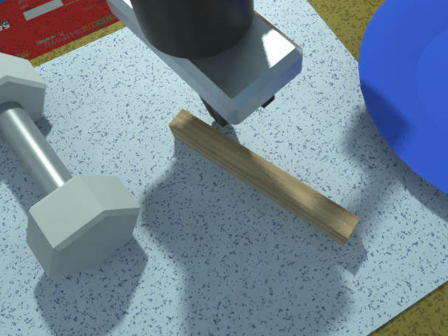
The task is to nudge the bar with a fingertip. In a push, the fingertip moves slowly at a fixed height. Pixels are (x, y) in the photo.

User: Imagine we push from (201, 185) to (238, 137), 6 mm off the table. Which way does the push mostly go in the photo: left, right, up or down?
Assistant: up

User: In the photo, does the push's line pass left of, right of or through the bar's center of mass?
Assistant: Left of it

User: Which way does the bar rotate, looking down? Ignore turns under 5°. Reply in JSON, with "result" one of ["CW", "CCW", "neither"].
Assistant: {"result": "CW"}
